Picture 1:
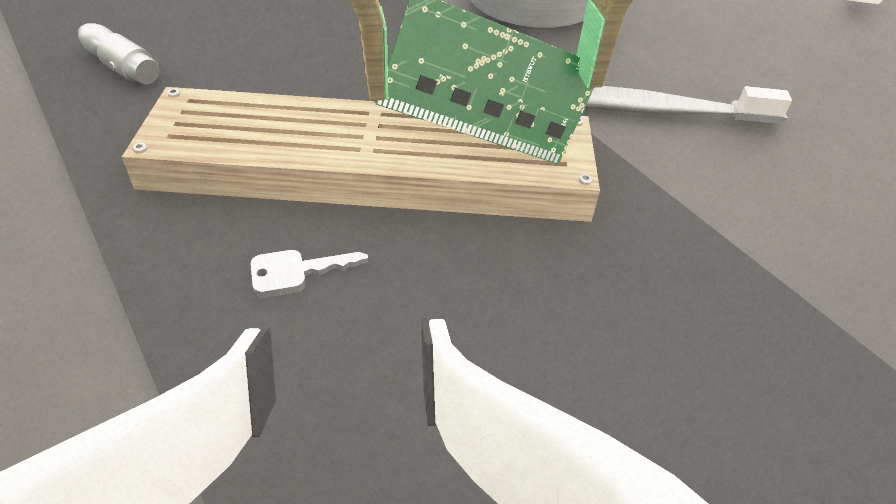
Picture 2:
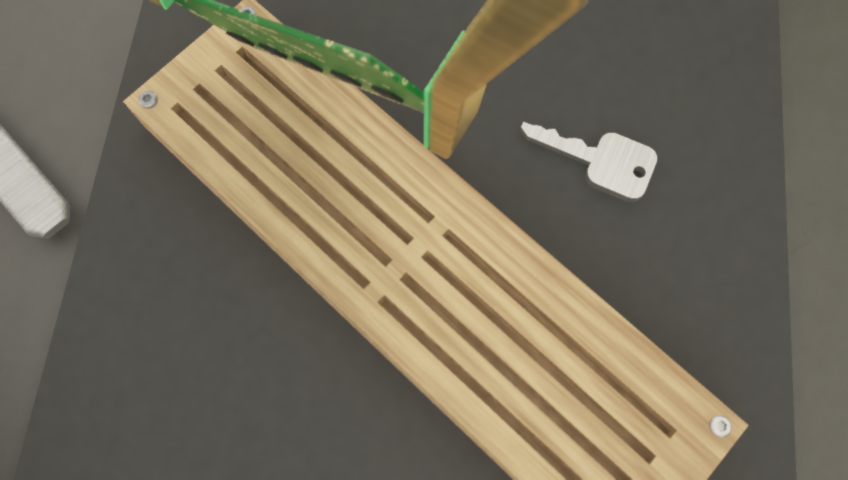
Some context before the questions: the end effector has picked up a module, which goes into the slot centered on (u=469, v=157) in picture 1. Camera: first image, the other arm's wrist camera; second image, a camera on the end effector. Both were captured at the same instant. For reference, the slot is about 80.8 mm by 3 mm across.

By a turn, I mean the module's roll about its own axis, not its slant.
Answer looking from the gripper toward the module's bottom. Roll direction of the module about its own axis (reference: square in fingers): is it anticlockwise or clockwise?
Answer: Anticlockwise
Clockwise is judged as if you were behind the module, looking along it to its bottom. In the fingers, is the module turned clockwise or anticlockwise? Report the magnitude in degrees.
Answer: 4.1° anticlockwise
